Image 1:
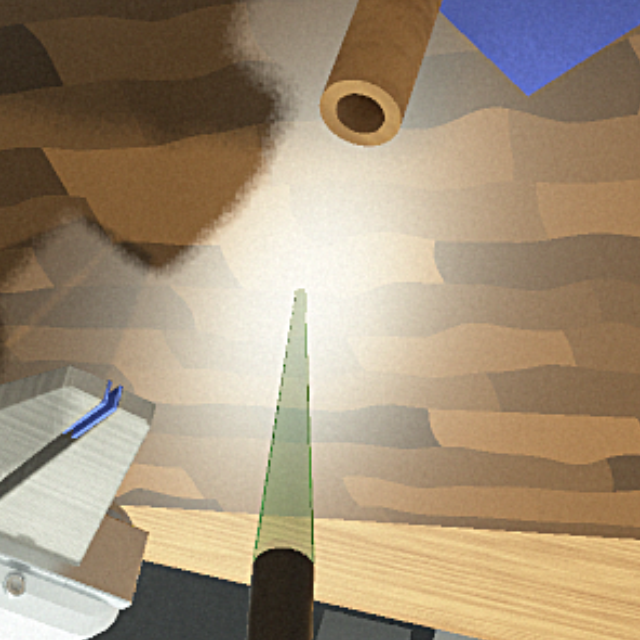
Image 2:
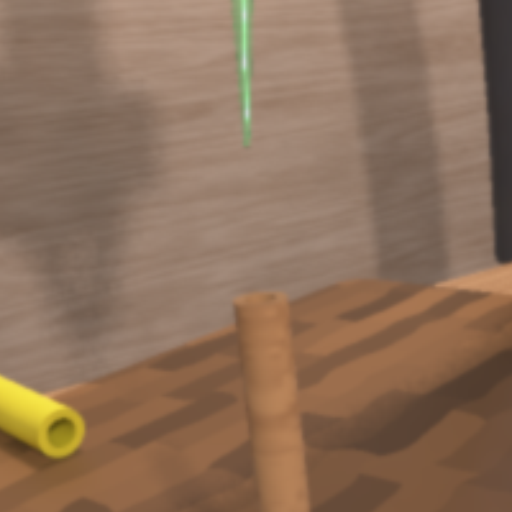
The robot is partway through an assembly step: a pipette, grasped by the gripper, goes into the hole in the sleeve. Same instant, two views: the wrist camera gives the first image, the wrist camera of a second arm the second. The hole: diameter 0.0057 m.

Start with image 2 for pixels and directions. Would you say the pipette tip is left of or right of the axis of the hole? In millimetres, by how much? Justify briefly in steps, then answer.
Tip at (246, 146), hole at (260, 298)
Gap along the axis ≈ 26.1 mm
Pushed straight in, it lands at (263, 299)
Its miss has a component of 3.4 px right
Scale that way ≈ 5.82 px/mm
Offset = 3.4 / 5.82 = 0.6 mm
Answer: Right, 0.6 mm

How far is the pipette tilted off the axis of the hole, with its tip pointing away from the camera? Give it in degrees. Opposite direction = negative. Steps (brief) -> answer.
If it were straight, the pipette would be seen about 84° from end-on
It's seen about 103° from end-on
Its back end leans 103 - 84 = 19° farther from the camera, so its tip points closer to the camera
Answer: -19

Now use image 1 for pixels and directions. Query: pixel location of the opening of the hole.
(360, 113)

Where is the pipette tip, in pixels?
(300, 292)

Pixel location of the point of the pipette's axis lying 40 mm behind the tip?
(282, 581)

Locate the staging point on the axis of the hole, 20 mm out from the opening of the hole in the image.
(313, 243)

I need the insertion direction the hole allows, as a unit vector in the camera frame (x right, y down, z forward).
[0.25, -0.81, 0.53]

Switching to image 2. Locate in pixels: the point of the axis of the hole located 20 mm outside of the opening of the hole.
(247, 183)

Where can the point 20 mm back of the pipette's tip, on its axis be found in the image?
(242, 27)

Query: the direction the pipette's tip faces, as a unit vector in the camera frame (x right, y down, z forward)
[0.04, 1.00, -0.05]

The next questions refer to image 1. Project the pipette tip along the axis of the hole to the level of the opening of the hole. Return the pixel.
(362, 119)
